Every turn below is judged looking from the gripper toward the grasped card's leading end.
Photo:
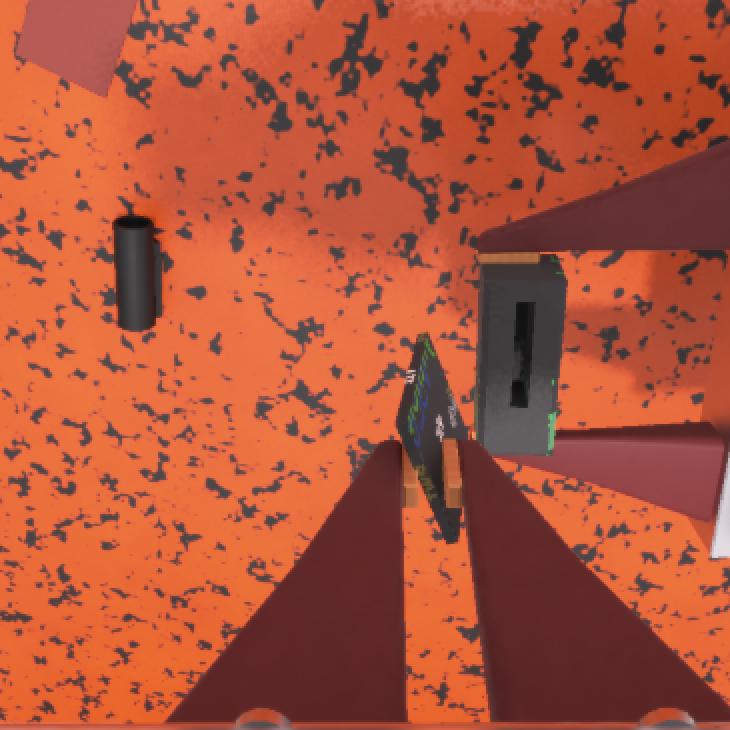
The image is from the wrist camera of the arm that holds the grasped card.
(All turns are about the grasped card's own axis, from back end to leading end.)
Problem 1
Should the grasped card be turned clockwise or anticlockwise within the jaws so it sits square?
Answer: clockwise
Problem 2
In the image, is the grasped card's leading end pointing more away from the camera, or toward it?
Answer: away
